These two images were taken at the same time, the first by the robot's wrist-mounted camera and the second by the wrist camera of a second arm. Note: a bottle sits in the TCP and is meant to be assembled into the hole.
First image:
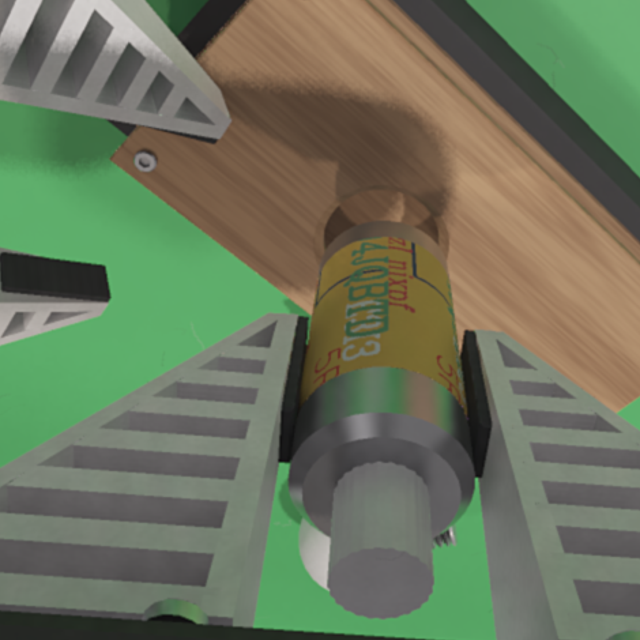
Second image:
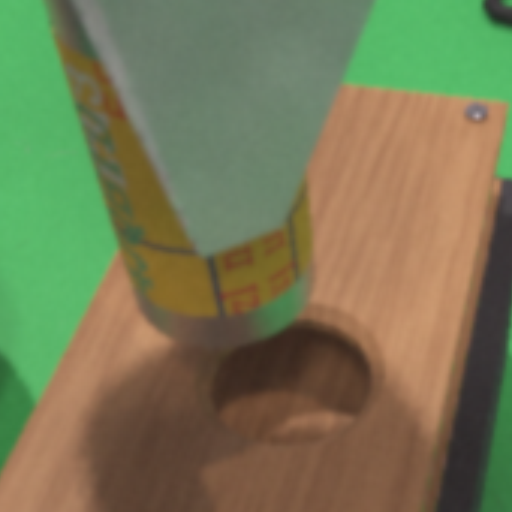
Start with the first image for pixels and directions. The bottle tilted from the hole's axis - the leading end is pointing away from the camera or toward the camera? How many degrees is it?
0°
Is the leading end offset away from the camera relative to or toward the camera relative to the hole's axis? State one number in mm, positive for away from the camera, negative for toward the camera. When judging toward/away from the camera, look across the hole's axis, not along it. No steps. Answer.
-6.9
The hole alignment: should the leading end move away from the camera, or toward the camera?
away
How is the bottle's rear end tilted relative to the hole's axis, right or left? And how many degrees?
0°
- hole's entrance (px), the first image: [381, 246]
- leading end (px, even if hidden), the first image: [383, 271]
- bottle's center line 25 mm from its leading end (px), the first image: [382, 358]
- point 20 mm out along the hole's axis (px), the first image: [380, 300]
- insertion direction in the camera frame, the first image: [0.01, -0.44, 0.90]
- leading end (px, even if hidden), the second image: [227, 289]
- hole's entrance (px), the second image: [290, 370]
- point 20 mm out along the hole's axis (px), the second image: [276, 277]
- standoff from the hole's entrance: 20.9 mm
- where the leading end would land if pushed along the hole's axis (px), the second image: [247, 387]
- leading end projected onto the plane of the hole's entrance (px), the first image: [384, 217]
